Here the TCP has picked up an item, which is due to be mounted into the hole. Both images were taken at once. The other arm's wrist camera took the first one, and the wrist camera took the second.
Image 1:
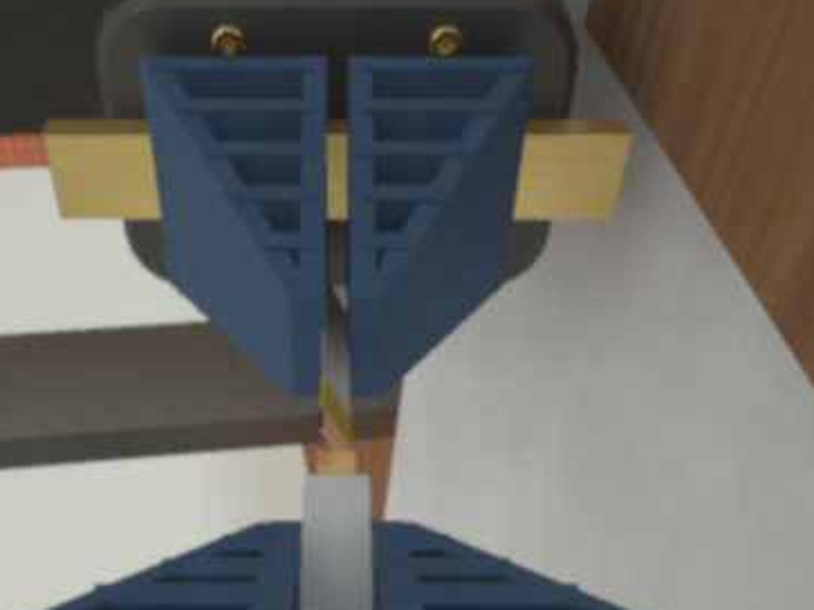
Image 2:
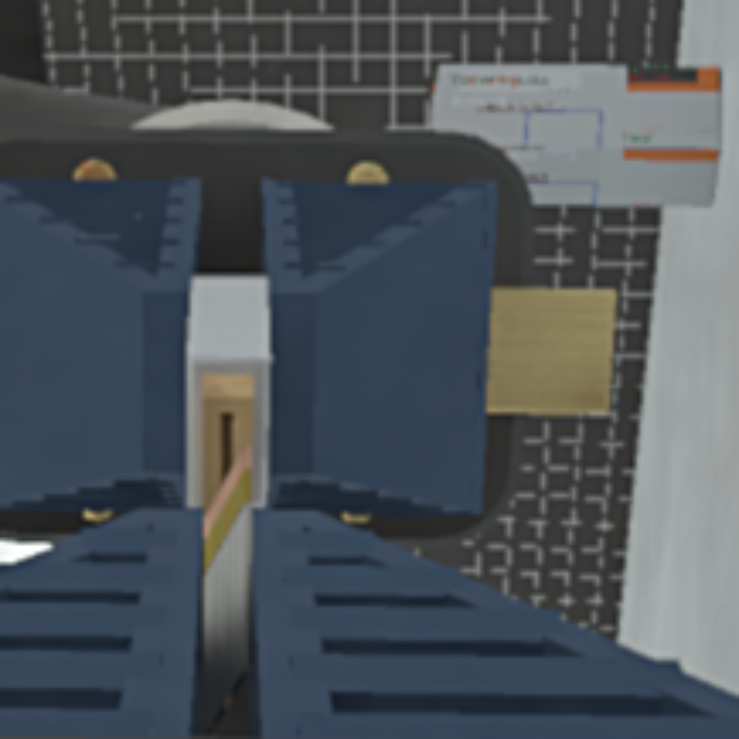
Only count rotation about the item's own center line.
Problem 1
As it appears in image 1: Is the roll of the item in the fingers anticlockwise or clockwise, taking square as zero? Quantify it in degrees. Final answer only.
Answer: 25 degrees anticlockwise

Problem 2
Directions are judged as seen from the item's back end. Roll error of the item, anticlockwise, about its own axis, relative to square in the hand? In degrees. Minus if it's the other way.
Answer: -25

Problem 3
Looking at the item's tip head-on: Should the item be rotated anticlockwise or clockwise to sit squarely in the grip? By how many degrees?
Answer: 25 degrees clockwise

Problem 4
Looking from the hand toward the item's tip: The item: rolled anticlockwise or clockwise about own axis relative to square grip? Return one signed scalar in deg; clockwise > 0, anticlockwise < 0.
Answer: 25
